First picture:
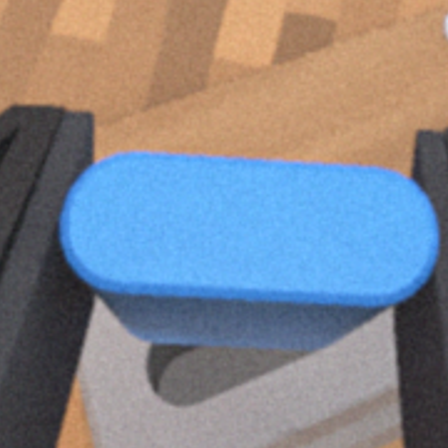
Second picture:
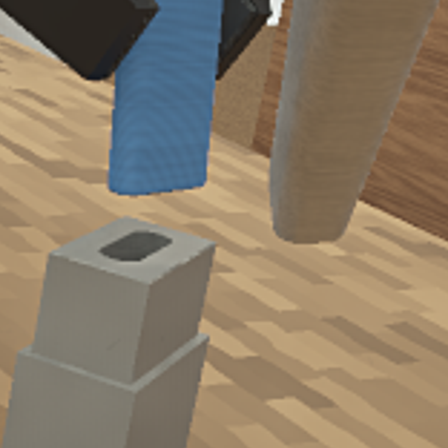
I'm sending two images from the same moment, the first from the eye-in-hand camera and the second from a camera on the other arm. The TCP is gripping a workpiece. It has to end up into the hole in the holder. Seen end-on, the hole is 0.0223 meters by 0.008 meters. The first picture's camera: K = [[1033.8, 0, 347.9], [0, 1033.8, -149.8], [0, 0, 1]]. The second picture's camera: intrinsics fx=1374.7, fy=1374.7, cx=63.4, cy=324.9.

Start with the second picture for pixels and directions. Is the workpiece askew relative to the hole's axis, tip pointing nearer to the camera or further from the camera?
Nearer

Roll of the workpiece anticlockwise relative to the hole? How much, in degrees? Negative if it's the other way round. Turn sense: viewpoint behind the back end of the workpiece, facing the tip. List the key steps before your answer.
Across its tip, its midline runs from [115, 193] to [196, 183]
Matched to the hole, that would run from [135, 197] to [177, 179]
So it's rolled about 24° clockwise
Answer: -24

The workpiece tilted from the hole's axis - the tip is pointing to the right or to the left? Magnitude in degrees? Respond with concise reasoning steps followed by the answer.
Tip at [157, 188]
30 mm back along its center line: [170, 20]
If it were straight, that would be at [188, 24]
The difference has a component of 18.1 px to the left
At about 5.71 px/mm, that's 18.1 / 5.71 = 3.2 mm
Its back end leans asin(3.2 / 30) = 6° that way, so its tip points to the right
Answer: Right, 6 degrees
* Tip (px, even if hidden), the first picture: [235, 300]
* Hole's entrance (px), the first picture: [254, 332]
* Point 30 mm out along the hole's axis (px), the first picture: [256, 257]
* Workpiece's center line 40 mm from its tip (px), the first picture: [252, 230]
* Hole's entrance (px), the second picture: [136, 245]
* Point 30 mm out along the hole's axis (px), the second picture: [166, 86]
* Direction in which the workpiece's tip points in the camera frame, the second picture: [-0.06, 0.95, 0.31]
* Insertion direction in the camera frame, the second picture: [-0.16, 0.92, 0.36]
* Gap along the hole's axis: 11.3 mm
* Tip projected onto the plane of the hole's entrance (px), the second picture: [145, 246]
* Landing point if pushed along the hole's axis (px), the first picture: [236, 325]
